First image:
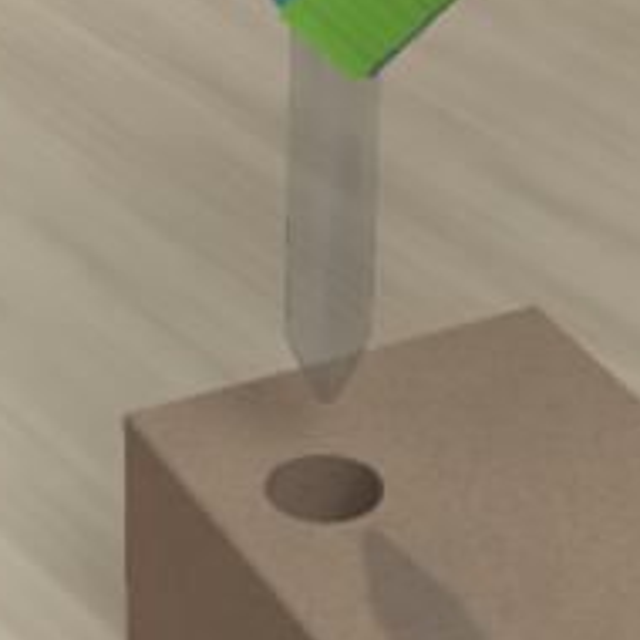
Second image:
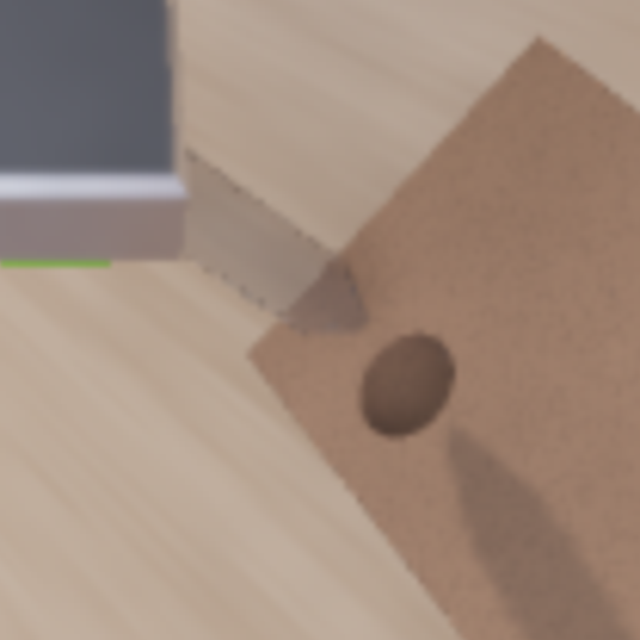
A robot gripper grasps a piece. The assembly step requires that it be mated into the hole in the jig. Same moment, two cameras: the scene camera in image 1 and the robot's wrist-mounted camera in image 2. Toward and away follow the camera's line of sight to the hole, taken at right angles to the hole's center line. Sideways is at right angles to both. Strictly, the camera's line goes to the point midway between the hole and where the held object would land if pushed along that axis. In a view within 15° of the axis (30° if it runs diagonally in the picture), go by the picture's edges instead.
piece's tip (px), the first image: (326, 396)
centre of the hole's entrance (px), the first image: (324, 488)
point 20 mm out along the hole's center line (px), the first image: (326, 314)
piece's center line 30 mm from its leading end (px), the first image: (333, 134)
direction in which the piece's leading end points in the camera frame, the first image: [0.00, 0.91, 0.41]
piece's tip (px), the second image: (359, 322)
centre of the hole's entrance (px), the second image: (405, 385)
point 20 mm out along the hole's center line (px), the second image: (295, 307)
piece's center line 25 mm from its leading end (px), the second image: (216, 223)
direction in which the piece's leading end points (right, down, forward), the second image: [0.67, 0.42, 0.61]
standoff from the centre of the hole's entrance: 8 mm
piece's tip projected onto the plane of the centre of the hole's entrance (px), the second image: (401, 352)
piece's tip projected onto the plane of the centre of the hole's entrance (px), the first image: (325, 465)
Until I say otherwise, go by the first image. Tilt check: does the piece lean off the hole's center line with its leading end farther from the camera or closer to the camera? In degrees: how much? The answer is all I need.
farther, 2°
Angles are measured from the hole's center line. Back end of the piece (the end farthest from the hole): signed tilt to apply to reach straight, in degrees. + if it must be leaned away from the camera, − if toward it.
2°
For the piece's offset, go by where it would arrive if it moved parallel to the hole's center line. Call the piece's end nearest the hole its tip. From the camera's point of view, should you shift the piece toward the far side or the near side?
The near side
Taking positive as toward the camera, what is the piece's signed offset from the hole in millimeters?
-4 mm
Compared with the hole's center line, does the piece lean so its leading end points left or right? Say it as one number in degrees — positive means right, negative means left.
-1
